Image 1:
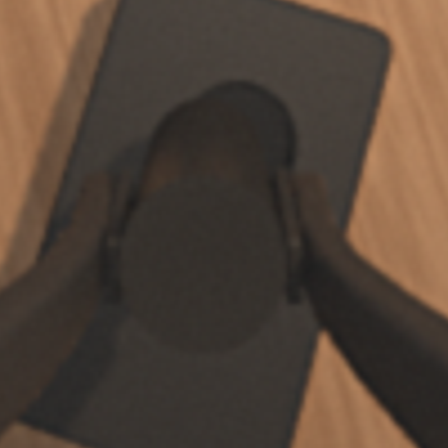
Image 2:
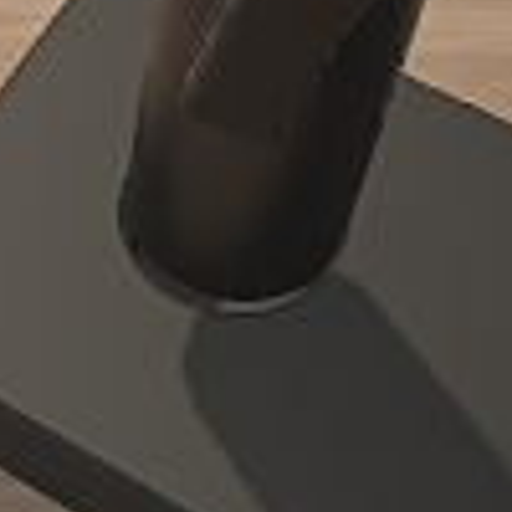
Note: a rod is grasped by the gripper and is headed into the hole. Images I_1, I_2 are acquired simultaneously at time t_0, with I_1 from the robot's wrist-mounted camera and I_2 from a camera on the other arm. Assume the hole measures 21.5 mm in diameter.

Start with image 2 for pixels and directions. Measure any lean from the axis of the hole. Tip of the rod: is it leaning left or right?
Left.

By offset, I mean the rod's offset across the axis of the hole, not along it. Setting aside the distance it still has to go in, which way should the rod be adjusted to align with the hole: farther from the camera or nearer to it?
Farther

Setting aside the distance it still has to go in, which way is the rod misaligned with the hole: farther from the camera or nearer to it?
Nearer

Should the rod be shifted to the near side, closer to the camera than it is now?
No
